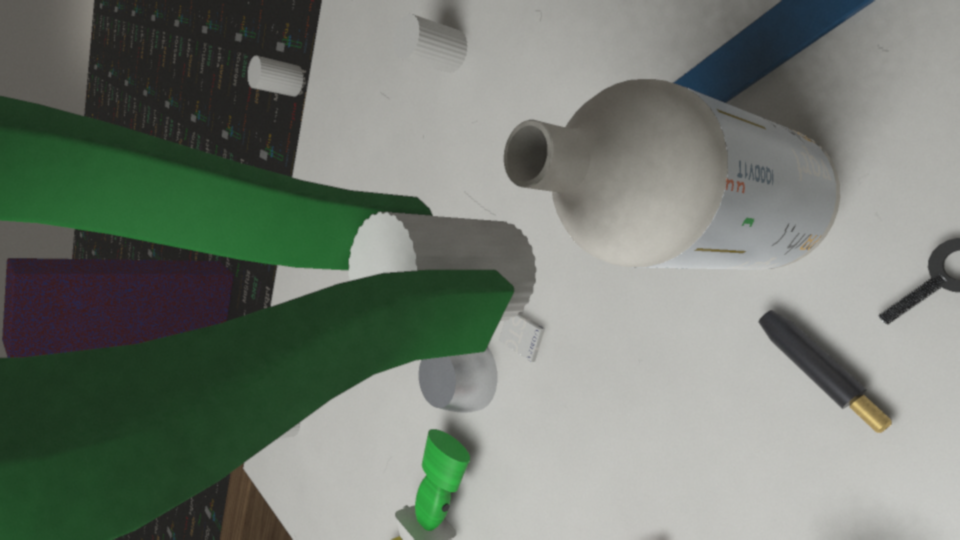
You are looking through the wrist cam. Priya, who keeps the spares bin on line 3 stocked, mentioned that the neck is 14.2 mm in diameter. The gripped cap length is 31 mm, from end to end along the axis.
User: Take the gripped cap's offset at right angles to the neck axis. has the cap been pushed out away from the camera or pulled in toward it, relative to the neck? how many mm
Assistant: pushed out away from the camera, 3 mm

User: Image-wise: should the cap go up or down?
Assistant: Up

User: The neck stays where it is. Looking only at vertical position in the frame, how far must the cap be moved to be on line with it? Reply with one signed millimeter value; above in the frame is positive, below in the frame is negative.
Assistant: +25 mm

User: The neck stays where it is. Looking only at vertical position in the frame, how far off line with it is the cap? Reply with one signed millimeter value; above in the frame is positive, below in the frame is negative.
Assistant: -25 mm
